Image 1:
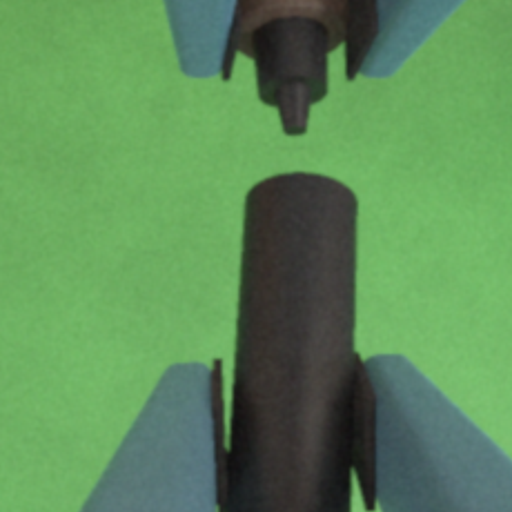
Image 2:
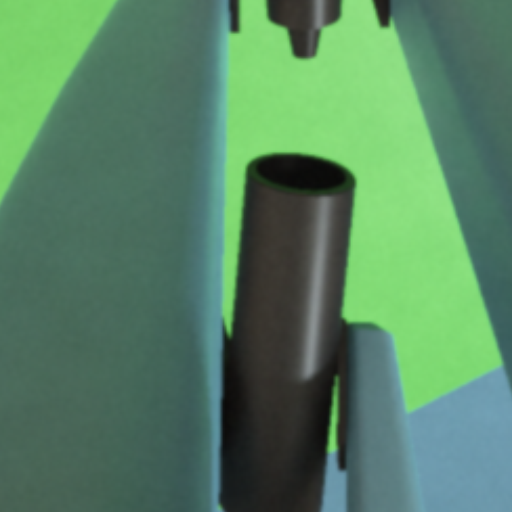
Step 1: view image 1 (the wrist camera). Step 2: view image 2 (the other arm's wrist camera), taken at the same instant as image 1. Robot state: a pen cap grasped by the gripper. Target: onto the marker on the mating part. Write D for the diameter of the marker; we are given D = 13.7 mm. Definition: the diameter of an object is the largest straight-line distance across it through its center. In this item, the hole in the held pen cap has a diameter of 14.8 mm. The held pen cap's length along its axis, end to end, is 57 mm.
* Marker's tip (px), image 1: (295, 131)
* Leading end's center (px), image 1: (301, 202)
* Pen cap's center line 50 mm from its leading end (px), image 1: (287, 506)
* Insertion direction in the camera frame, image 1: [-0.04, -0.98, 0.20]
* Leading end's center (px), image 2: (301, 172)
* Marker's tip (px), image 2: (304, 54)
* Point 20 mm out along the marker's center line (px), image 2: (306, 160)
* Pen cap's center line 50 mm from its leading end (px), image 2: (273, 455)
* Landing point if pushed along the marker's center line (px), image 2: (299, 79)
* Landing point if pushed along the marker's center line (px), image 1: (295, 106)
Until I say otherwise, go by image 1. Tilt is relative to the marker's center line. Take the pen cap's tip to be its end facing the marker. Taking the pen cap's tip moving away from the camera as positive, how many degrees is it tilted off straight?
10.9°
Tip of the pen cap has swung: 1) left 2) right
2
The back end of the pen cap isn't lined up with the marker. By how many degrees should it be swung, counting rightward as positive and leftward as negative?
+5.0°
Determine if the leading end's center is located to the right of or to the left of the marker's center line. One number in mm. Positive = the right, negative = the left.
+0.3
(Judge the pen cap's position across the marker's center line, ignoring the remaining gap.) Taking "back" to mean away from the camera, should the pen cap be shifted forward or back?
back
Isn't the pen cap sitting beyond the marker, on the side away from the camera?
No
